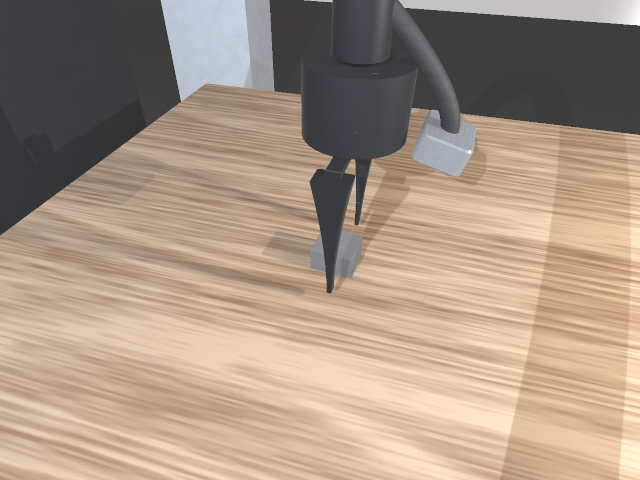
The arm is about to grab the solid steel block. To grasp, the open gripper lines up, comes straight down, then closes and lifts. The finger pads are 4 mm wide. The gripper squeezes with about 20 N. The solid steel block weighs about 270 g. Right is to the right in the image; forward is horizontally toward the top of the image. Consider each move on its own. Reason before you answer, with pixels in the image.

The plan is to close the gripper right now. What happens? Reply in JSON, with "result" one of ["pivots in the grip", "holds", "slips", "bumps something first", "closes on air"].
Open fingertips: (331, 286) and (356, 225)
Their height above the table: 12 mm
Way in: clear.
The fingers overlap it by 11 mm from their tips.
Width at the pads: 37 mm
Once gripped, the pads press on it head-on.
Weight: about 270 g
Center of mass: (336, 252), 8 mm horizontally from the middle of where it's gripped
The pads can hold that.
Answer: {"result": "holds"}

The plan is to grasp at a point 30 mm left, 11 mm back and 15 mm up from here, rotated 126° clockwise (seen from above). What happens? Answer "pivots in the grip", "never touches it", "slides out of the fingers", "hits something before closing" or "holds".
Open fingertips: (286, 223) and (346, 278)
Their height above the table: 26 mm
Way in: clear.
Between the pads: nothing. They close 4 mm short of it.
Answer: never touches it

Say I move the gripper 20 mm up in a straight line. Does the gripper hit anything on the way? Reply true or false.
Path of the gripper's tip: (344, 253) to (346, 237)
Height above the table: 12 mm to 32 mm
Nothing is in the way.
Answer: false

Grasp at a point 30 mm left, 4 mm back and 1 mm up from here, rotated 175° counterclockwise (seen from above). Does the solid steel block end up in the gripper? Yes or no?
Open fingertips: (292, 288) and (331, 227)
Their height above the table: 13 mm
Way in: clear.
The fingers overlap it by 10 mm from their tips.
They meet a corner or a slope.
That's too steep for friction to hold.
Answer: No

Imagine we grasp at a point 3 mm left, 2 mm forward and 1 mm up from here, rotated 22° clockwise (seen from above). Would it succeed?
Open fingertips: (311, 277) and (369, 228)
Their height above the table: 13 mm
Way in: clear.
The fingers overlap it by 10 mm from their tips.
Width at the pads: 41 mm
Once gripped, the pads press on it about 20° from head-on.
Weight: about 270 g
Center of mass: (336, 252), 4 mm horizontally from the middle of where it's gripped
The pads can hold that.
Answer: Yes
